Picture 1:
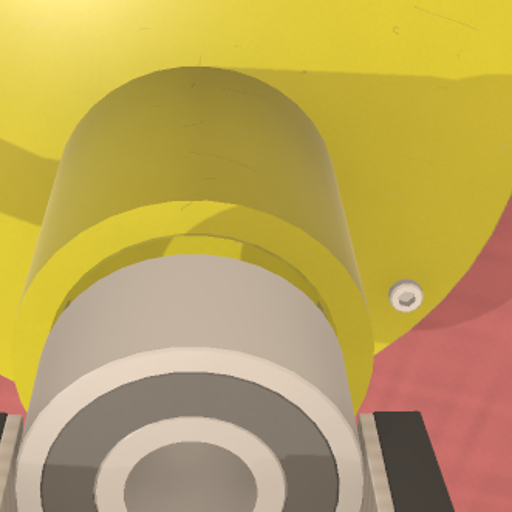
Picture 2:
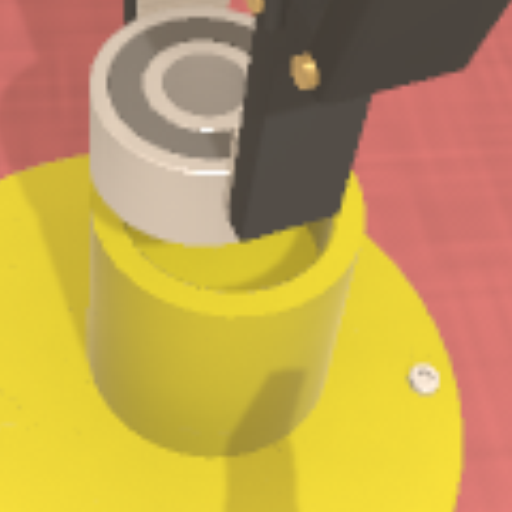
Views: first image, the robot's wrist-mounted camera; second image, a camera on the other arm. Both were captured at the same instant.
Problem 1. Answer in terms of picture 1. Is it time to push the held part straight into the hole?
No. Move the held part 0.0076 m to the far side. Then guide it straight in.
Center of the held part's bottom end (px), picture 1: (192, 386)
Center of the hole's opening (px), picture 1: (193, 360)
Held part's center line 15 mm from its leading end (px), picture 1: (191, 465)
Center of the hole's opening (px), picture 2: (228, 200)
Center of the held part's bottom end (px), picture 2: (198, 157)
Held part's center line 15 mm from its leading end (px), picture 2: (204, 102)
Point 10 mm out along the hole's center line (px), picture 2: (232, 167)
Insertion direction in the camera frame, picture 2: [-0.06, 0.71, 0.70]
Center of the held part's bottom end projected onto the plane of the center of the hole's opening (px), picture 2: (192, 210)
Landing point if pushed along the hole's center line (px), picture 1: (193, 317)
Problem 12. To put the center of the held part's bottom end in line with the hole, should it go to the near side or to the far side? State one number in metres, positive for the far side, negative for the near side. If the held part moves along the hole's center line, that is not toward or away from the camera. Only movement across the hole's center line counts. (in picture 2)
0.0037
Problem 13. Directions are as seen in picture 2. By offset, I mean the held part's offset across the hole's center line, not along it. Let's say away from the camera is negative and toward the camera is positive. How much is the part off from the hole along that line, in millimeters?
+3.7 mm
